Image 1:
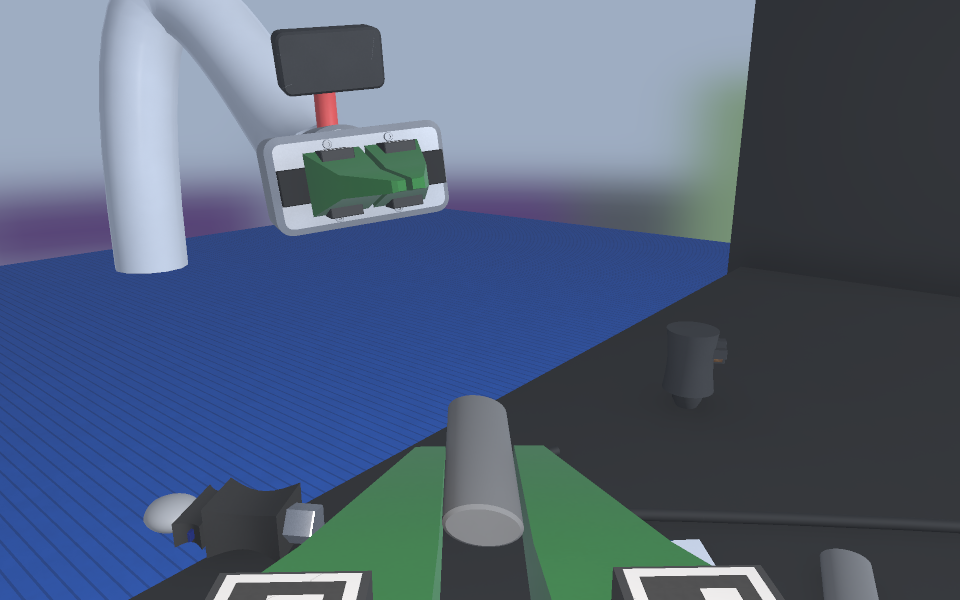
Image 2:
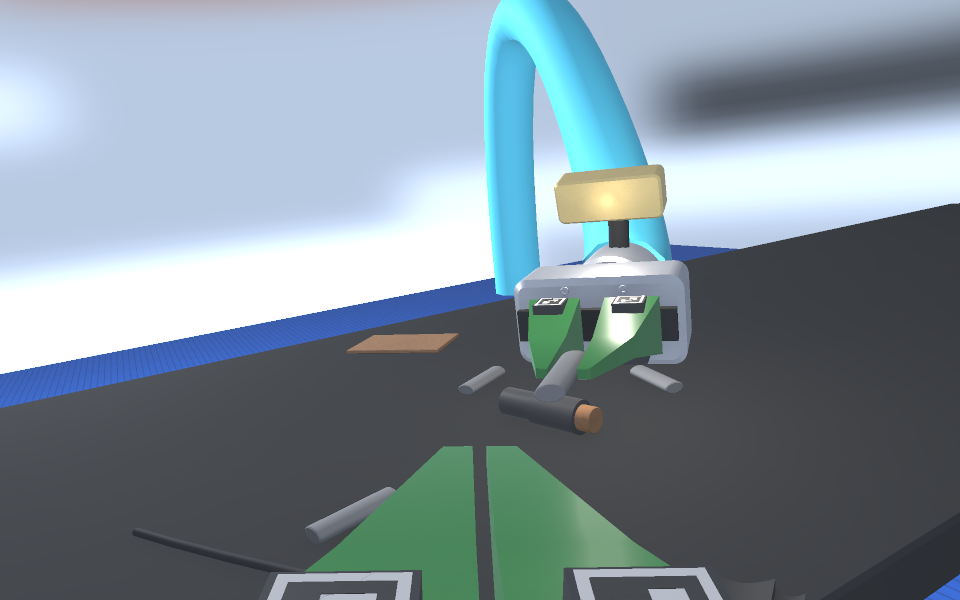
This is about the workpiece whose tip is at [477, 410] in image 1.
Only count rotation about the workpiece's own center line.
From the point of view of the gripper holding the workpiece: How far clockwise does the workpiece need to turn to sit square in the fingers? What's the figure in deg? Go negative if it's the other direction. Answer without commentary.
-9

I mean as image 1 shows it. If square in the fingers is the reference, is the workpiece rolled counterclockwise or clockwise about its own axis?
Clockwise

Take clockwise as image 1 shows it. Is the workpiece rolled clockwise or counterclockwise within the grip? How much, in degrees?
Clockwise, 9°
